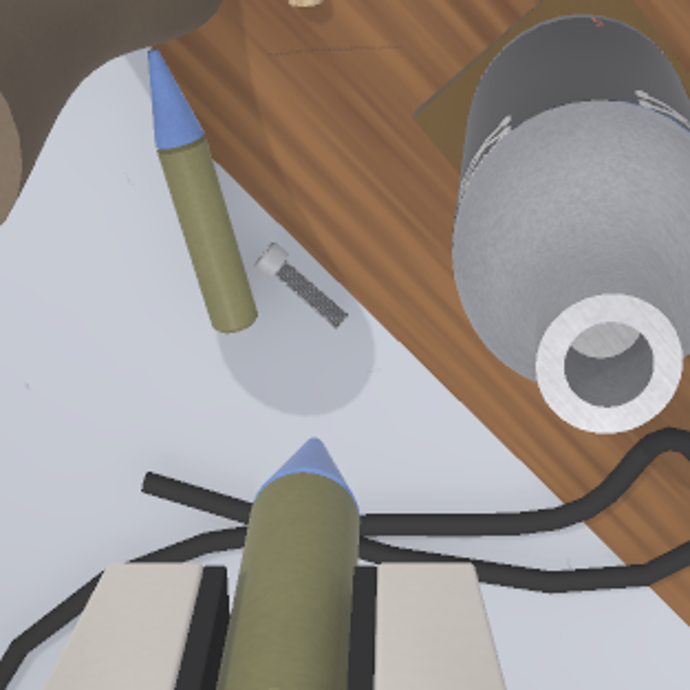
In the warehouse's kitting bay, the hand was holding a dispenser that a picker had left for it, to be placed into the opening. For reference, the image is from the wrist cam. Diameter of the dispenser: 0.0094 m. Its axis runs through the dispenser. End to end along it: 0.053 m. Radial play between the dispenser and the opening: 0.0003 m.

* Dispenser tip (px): (314, 446)
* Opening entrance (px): (609, 365)
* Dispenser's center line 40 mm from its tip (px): (288, 656)
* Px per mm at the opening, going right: 9.0
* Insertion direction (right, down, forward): [0.07, -0.52, 0.85]
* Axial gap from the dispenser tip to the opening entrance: 0.0292 m
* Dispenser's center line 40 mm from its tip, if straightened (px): (252, 662)
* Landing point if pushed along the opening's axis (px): (344, 343)

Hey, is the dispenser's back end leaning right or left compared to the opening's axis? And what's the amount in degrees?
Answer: Right, 4°

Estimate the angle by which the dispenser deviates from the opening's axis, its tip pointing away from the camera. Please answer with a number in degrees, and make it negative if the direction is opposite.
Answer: 1

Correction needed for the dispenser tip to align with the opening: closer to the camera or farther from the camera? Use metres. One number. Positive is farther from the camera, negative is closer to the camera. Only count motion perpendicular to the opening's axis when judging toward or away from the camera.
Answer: 0.0006
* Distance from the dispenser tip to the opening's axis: 0.0297 m
